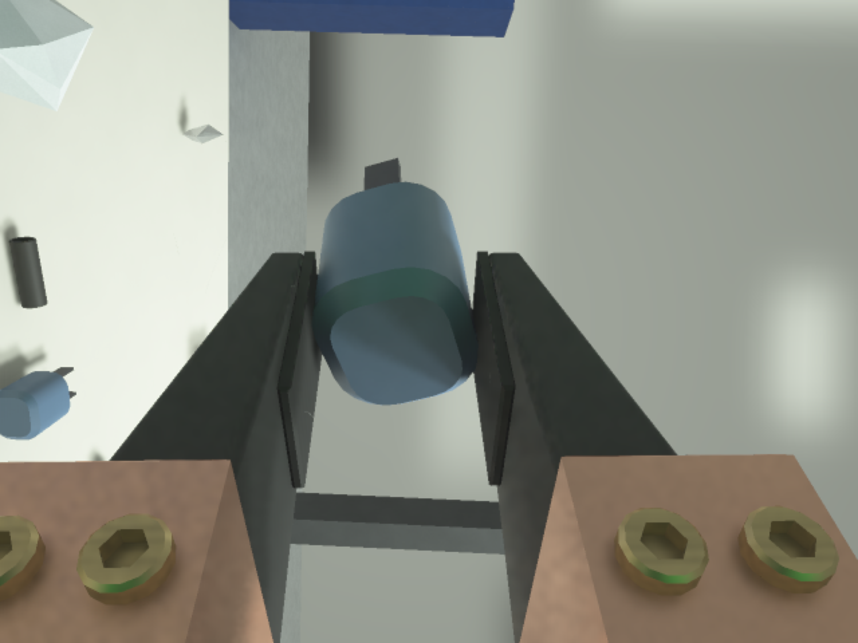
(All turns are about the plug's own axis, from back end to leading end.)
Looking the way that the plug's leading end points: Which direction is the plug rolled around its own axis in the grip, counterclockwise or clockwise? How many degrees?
counterclockwise, 16 degrees
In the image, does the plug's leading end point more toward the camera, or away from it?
away
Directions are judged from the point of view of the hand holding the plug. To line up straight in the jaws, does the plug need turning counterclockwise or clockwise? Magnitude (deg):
clockwise, 16 degrees
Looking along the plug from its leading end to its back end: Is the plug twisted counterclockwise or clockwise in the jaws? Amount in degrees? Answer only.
clockwise, 16 degrees
